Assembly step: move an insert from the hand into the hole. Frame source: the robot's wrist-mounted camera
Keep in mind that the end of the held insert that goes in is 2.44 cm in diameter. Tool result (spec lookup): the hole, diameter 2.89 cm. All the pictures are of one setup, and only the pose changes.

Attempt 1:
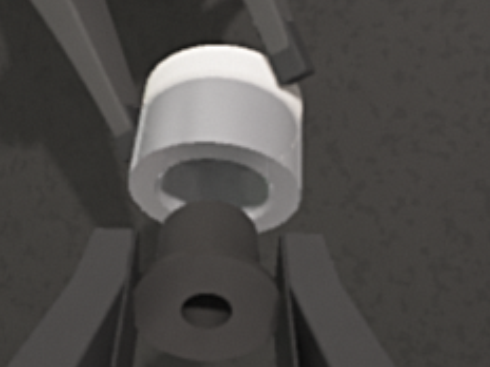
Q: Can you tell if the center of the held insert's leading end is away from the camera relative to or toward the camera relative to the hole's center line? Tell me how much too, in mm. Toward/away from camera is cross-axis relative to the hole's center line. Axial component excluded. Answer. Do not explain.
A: Toward, 3 mm
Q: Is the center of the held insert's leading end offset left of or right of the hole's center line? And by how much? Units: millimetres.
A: 0 mm
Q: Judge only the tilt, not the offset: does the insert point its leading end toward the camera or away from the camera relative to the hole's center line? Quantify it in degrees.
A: Away, 20 degrees
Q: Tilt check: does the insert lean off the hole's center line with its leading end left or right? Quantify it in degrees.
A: Left, 3 degrees
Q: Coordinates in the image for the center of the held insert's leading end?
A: (208, 239)
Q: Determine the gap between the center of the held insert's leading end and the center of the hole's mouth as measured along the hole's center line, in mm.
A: 15 mm

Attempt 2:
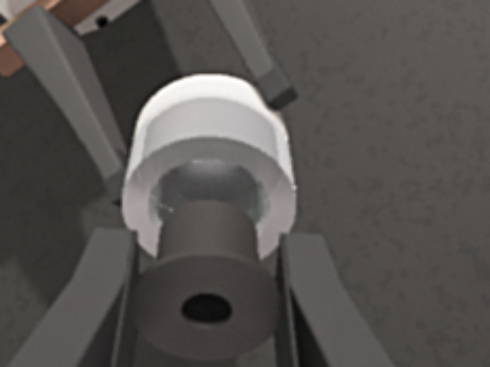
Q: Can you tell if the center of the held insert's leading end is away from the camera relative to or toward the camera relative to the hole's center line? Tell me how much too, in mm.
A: 0 mm
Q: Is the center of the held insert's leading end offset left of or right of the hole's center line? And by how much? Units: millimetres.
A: 0 mm
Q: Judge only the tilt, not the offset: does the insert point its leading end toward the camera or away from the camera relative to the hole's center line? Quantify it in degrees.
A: 0 degrees
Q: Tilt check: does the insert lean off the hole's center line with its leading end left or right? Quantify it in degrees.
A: 0 degrees
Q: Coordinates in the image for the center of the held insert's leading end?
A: (208, 239)
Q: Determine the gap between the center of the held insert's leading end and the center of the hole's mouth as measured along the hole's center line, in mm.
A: 12 mm
